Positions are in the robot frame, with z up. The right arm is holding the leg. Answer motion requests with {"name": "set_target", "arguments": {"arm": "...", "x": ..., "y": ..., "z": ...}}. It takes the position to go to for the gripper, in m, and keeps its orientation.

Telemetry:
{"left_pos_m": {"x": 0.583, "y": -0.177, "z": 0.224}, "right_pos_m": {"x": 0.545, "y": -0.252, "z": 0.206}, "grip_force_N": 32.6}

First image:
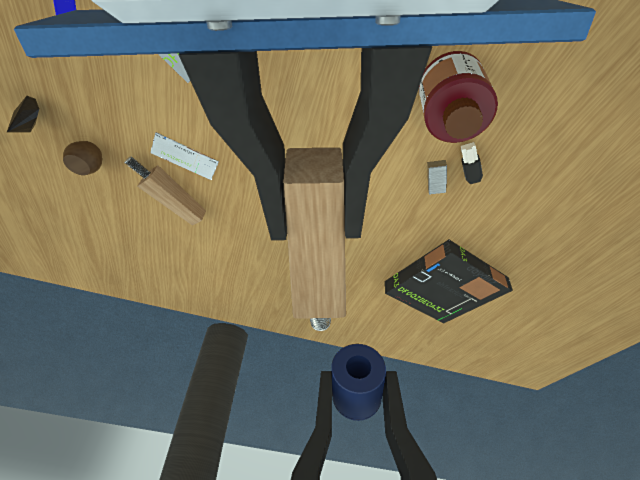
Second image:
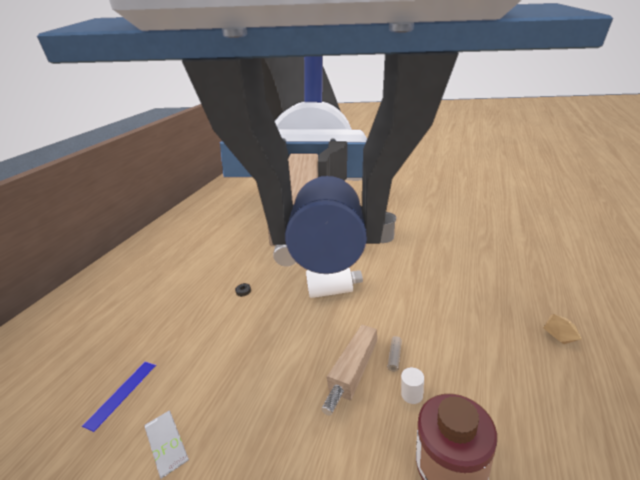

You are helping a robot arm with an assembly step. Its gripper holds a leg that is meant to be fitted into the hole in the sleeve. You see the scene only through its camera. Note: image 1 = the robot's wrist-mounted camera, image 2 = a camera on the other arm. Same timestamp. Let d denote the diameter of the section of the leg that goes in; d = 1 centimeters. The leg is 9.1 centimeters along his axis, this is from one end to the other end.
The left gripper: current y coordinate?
-0.177
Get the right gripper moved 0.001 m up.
{"name": "set_target", "arguments": {"arm": "right", "x": 0.545, "y": -0.252, "z": 0.207}}
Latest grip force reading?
32.6 N
